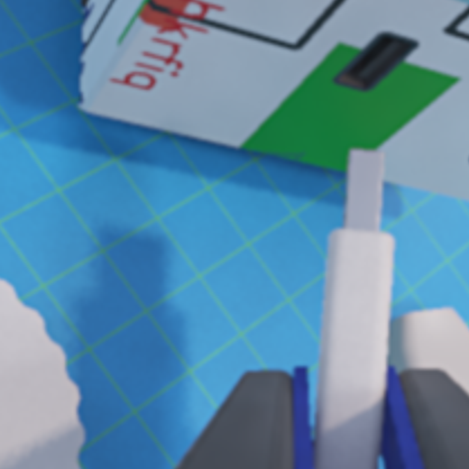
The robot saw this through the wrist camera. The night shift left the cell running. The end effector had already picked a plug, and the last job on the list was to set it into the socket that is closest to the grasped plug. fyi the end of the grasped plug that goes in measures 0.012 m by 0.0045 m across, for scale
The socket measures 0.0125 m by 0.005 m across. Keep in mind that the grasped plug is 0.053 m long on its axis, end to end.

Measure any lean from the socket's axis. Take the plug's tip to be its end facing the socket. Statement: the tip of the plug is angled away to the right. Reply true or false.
true

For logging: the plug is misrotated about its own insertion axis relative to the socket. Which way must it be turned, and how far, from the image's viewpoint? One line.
clockwise 28 degrees

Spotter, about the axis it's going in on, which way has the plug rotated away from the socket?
Counterclockwise

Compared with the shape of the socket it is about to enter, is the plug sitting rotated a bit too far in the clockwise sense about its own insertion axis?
No

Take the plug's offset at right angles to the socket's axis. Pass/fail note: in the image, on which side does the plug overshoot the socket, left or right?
Left

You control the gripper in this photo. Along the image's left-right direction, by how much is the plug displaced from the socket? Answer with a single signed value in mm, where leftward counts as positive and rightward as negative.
+2.3 mm

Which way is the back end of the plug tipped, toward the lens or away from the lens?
Away from the lens

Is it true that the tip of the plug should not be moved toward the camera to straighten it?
Yes

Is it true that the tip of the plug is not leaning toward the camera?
No
